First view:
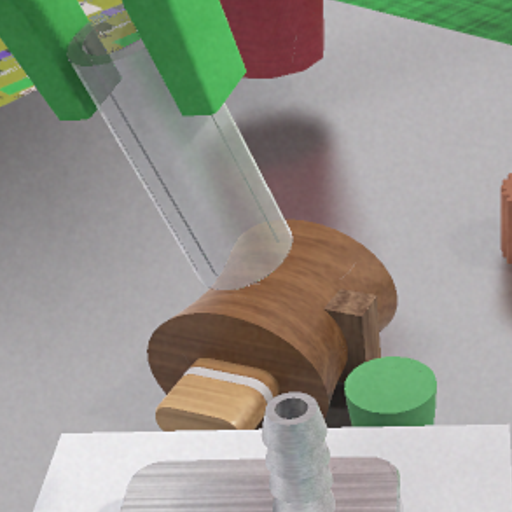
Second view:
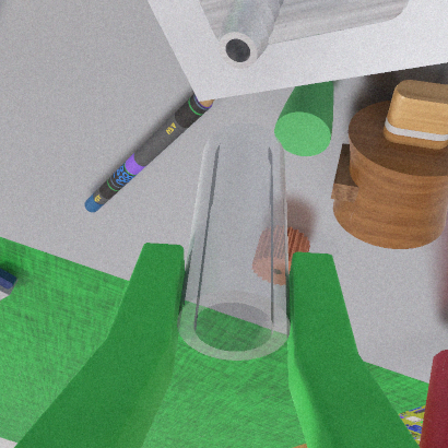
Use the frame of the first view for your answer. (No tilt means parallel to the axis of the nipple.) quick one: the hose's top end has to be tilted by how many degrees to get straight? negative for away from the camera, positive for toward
-4°
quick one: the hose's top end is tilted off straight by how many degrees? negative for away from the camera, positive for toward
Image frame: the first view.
+4°
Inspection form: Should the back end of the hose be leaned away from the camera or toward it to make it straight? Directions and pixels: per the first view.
The back end should be leaned 4° away from the camera.
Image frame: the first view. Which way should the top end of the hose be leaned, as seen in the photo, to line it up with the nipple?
Right
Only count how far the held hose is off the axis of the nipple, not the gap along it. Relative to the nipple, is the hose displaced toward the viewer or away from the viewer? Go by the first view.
Away from the viewer
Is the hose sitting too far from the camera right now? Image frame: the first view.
Yes
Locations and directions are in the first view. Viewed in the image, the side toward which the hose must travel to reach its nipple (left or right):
Right
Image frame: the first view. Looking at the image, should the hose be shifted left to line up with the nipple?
No
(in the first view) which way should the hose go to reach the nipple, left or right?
right
